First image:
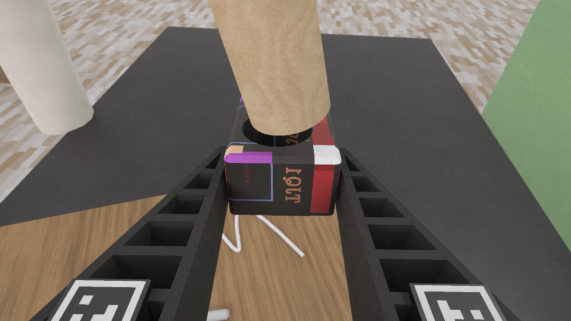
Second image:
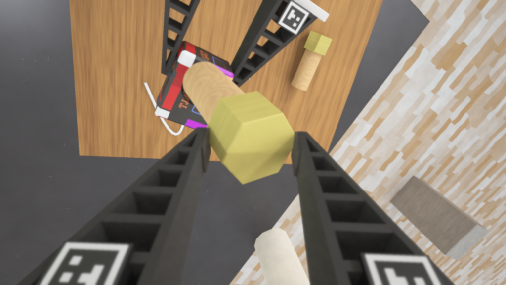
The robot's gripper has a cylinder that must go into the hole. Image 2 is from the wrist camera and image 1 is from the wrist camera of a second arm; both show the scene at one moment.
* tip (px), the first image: (289, 109)
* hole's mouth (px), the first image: (277, 127)
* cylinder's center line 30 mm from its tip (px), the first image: (266, 15)
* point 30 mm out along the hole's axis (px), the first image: (277, 46)
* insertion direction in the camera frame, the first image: [-0.02, 0.82, 0.58]
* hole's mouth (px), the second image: (200, 90)
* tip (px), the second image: (203, 81)
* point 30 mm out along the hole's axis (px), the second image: (202, 110)
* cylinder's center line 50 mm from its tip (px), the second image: (233, 117)
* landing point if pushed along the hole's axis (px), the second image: (201, 74)
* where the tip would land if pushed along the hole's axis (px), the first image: (288, 143)

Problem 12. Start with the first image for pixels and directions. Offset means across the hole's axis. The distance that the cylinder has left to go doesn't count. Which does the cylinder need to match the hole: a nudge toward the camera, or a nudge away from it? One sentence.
It needs a nudge away from the camera.

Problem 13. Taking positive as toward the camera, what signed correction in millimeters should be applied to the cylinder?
-11.3 mm

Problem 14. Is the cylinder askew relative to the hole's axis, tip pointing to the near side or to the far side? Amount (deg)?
far side, 7.5°

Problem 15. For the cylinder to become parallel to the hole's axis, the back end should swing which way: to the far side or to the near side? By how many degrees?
far side, 7.5°

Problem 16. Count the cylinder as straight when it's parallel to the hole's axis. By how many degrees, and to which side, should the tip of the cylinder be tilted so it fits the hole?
13.1° to the left

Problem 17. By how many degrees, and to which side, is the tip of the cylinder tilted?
13.1° to the right

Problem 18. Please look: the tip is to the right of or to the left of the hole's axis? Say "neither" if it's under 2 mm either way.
right
